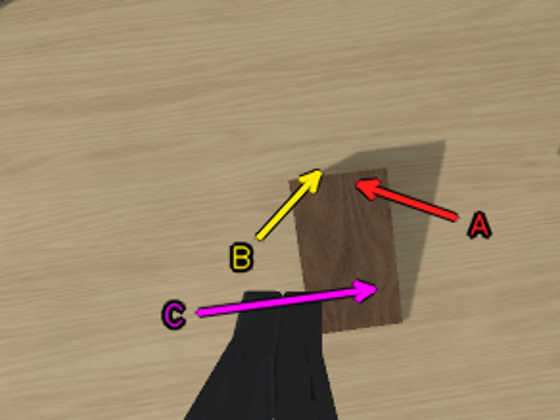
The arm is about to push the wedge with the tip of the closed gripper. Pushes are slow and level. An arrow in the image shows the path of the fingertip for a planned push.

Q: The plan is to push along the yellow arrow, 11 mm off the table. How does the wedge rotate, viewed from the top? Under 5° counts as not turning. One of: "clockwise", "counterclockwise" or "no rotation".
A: clockwise
